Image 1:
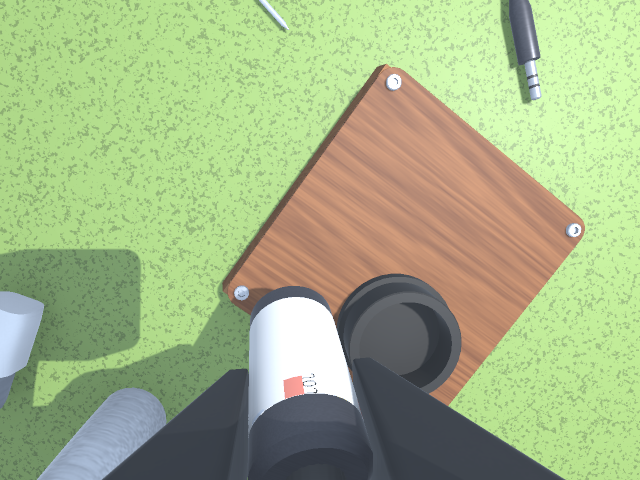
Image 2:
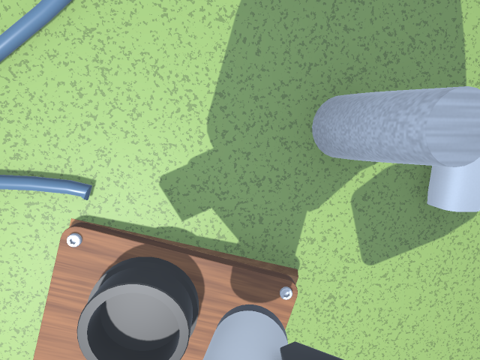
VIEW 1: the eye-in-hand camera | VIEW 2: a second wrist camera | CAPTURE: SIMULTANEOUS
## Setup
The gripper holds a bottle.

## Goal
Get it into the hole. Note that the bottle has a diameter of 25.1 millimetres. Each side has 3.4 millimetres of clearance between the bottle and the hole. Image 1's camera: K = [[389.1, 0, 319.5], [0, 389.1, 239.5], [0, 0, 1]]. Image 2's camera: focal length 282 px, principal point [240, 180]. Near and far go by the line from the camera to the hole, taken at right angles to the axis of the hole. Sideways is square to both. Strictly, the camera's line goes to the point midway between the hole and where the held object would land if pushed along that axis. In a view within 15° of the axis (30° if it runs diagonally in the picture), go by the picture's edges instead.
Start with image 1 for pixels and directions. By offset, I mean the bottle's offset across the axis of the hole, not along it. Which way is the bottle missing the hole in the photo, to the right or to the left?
It's missing it to the left.
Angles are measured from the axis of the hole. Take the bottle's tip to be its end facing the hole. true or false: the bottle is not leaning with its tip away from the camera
true
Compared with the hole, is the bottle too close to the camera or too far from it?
Too close
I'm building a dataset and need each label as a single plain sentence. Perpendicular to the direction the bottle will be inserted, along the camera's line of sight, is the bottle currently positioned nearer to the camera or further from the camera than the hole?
It is positioned nearer to the camera.
